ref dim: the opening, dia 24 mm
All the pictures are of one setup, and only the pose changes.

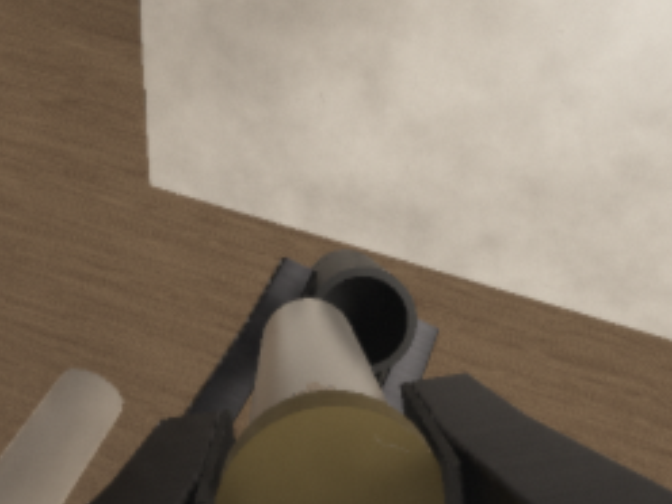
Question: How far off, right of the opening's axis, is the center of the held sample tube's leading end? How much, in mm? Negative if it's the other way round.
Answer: -14.6
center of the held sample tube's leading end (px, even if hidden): (307, 343)
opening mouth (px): (362, 321)
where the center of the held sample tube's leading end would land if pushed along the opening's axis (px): (306, 334)
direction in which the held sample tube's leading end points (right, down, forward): [-0.07, -0.12, 0.99]

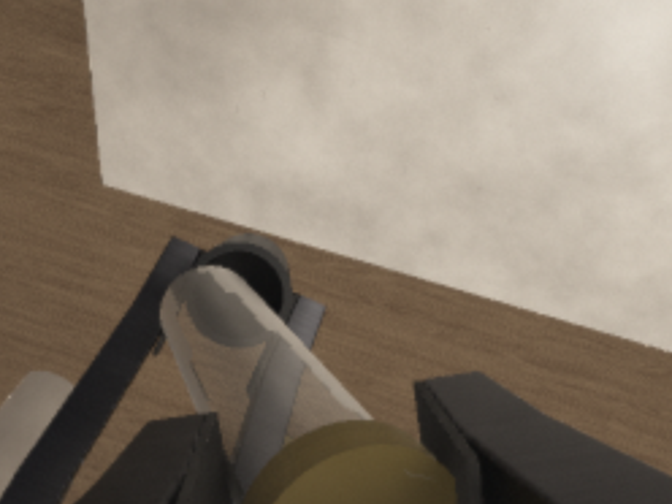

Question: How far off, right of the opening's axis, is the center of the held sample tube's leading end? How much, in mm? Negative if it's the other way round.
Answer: -6.0
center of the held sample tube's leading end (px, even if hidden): (207, 311)
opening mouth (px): (238, 295)
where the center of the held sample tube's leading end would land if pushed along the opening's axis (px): (216, 299)
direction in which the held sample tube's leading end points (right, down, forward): [-0.33, -0.24, 0.91]

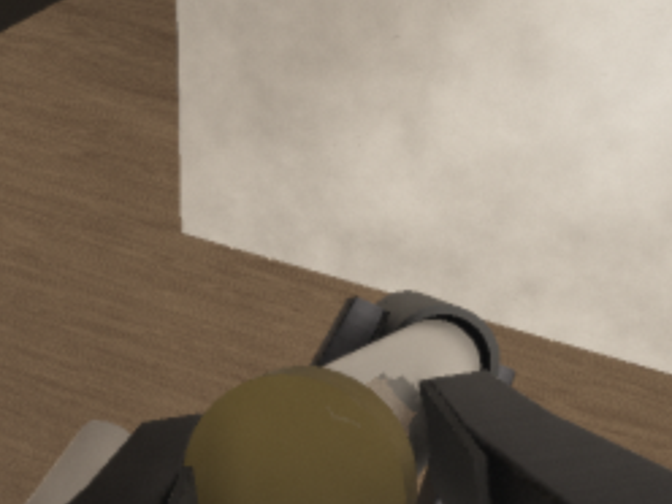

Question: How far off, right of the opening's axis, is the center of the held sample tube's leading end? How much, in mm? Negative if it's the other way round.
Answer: -2.9
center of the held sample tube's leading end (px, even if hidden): (434, 365)
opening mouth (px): (443, 362)
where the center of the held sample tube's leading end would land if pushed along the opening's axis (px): (431, 362)
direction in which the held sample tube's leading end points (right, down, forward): [0.28, -0.04, 0.96]

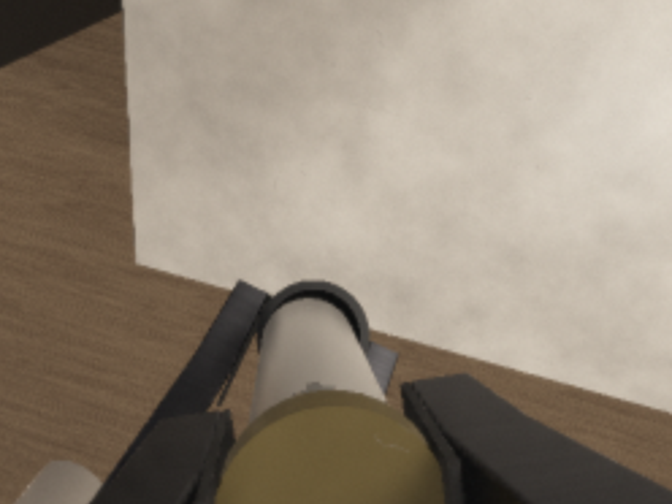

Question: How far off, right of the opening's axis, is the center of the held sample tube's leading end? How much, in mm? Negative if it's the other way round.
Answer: -1.5
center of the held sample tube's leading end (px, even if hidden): (307, 343)
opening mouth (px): (313, 336)
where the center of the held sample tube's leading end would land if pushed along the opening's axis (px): (307, 341)
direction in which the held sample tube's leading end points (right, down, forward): [-0.07, -0.12, 0.99]

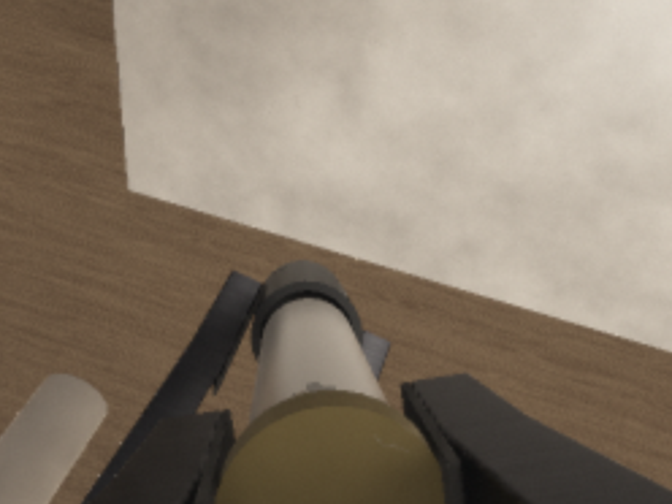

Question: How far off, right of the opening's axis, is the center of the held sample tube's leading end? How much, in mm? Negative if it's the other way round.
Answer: 0.0
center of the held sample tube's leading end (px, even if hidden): (307, 343)
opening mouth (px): (307, 336)
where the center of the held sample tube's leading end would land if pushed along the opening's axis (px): (307, 336)
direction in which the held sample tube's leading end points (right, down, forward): [-0.07, -0.12, 0.99]

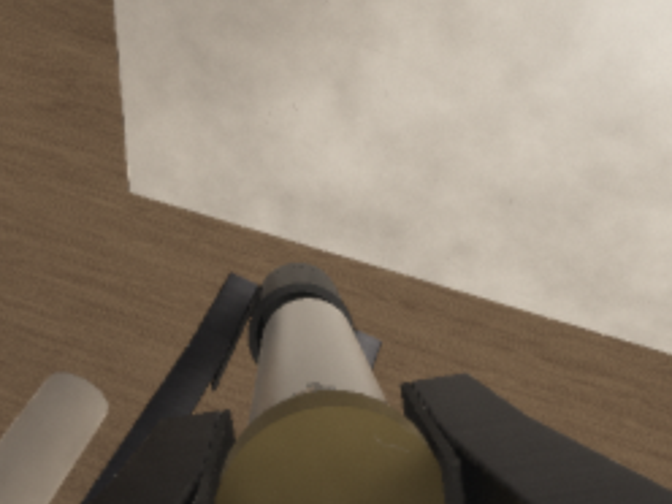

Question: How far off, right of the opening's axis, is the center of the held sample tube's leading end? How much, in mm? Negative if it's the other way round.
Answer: 1.3
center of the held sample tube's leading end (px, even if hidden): (307, 343)
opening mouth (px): (301, 335)
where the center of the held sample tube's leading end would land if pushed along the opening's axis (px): (306, 329)
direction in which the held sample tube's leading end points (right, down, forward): [-0.07, -0.12, 0.99]

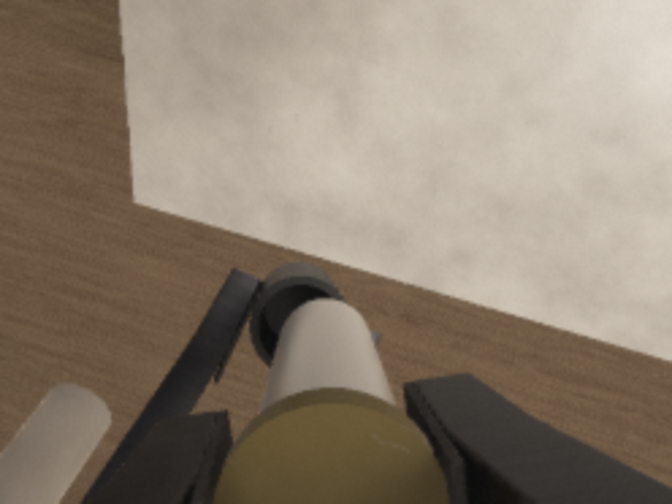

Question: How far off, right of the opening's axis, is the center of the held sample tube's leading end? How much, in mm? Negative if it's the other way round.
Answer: 5.5
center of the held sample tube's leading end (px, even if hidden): (325, 343)
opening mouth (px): (301, 327)
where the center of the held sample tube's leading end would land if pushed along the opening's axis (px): (320, 327)
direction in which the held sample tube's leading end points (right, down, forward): [-0.03, -0.12, 0.99]

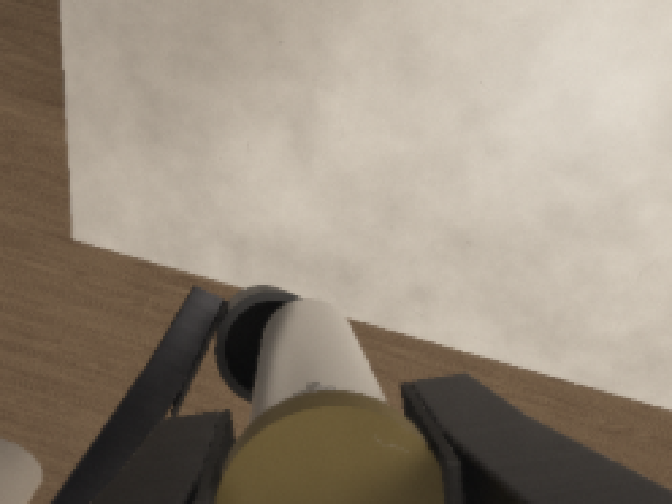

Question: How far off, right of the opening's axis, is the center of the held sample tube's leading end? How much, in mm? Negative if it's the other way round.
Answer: 8.2
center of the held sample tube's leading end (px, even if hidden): (307, 343)
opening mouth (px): (273, 349)
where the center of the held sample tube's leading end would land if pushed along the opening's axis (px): (307, 342)
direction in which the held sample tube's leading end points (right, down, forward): [-0.07, -0.12, 0.99]
